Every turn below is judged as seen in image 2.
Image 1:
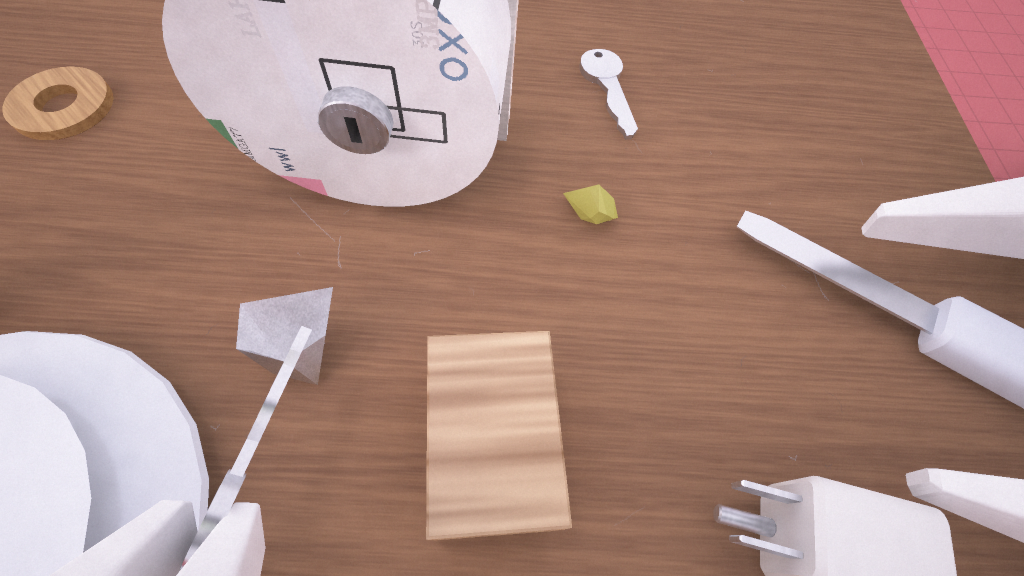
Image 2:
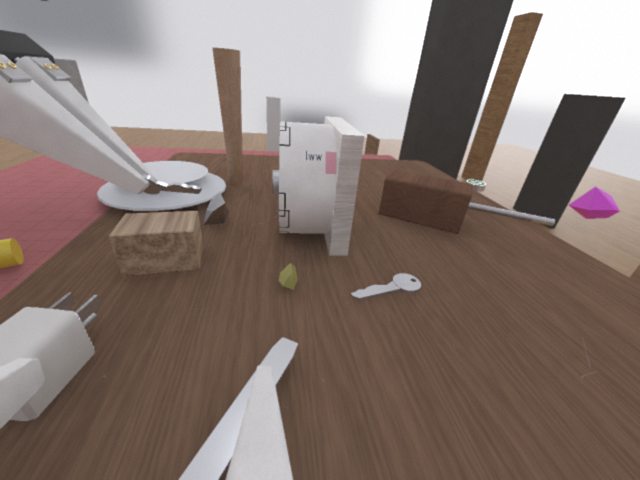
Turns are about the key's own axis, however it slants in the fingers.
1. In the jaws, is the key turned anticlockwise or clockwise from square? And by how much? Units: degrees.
24° anticlockwise

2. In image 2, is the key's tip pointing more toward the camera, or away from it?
toward
